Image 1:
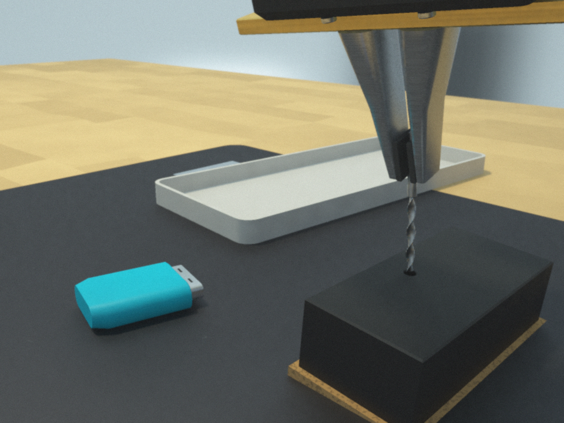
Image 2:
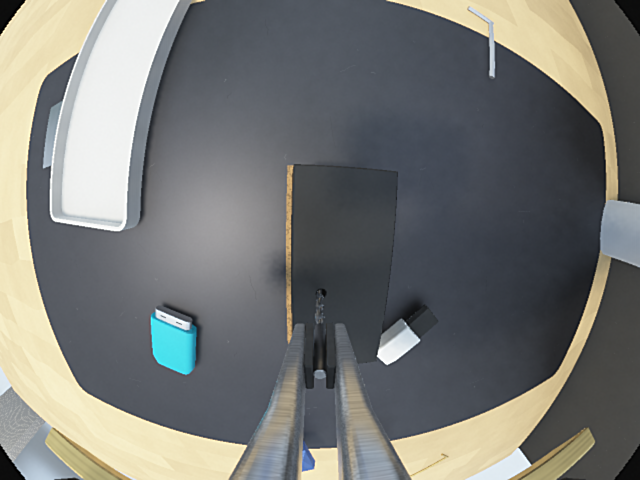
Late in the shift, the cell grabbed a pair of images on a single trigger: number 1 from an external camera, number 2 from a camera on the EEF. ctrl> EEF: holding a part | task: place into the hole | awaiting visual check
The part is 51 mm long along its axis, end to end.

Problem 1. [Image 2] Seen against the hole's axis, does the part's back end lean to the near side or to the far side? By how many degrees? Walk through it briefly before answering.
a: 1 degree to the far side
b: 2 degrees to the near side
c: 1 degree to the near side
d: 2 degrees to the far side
Leading end at (320, 292)
50 mm back along its center line: (320, 372)
If it were straight, that would be at (347, 370)
The difference has a component of 5.9 px to the near side
At about 2.77 px/mm, that's 5.9 / 2.77 = 2.1 mm
Its back end leans asin(2.1 / 50) = 2° that way, so its leading end points to the far side
Answer: b
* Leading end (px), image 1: (409, 270)
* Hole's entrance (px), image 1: (410, 272)
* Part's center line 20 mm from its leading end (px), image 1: (411, 218)
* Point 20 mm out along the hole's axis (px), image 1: (418, 222)
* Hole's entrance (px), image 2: (321, 293)
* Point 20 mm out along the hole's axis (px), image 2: (329, 315)
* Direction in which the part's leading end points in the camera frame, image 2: [0.00, -0.19, 0.98]
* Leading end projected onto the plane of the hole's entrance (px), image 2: (319, 292)
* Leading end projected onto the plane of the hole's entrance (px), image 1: (409, 271)
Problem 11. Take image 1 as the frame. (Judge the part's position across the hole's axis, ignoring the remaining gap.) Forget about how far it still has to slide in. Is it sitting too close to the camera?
No
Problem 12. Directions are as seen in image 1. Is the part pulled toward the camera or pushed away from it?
pushed
